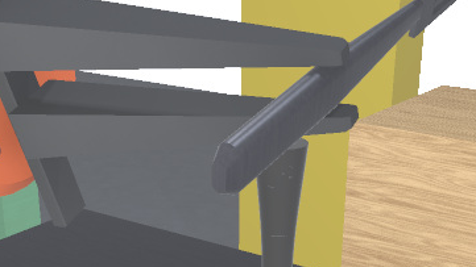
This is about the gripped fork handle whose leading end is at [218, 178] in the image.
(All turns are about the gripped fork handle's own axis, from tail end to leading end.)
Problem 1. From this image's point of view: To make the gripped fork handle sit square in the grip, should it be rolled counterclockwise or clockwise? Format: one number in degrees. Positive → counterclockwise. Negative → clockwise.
16.7

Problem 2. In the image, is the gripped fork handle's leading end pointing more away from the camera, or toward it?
toward
